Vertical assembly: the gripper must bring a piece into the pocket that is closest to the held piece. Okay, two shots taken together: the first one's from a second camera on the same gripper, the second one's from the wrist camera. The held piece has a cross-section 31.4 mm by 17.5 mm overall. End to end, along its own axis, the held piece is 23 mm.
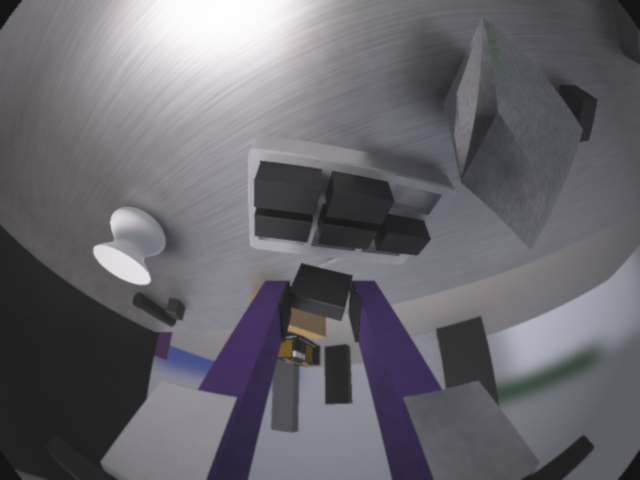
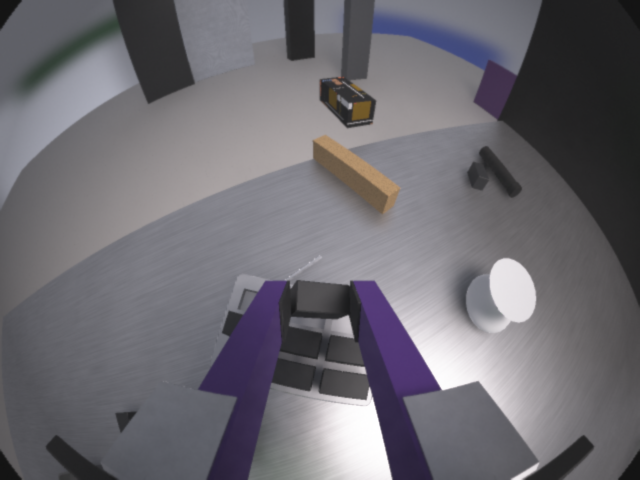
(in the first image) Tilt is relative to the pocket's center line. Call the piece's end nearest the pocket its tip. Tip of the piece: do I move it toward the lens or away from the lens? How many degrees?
Toward the lens, 5°
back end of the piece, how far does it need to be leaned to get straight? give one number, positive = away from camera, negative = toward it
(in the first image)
+5°
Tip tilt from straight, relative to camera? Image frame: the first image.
5° away from the camera.
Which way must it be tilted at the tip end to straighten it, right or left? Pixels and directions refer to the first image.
left
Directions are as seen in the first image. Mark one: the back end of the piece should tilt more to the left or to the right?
right
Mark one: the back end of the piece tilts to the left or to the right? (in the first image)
left
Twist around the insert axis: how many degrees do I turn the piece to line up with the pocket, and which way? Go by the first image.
11°, clockwise
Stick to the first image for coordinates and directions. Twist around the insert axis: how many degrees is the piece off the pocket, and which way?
11°, counterclockwise
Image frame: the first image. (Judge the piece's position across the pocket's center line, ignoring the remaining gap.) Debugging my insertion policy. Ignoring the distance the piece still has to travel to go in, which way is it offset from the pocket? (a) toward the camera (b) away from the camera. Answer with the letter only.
a
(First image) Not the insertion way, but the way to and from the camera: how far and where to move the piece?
2 mm farther from the camera
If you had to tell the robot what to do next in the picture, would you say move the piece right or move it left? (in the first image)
I'd say move it right.
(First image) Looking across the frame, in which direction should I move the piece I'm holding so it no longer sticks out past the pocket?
To the right.
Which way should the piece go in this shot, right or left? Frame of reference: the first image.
It should go right.
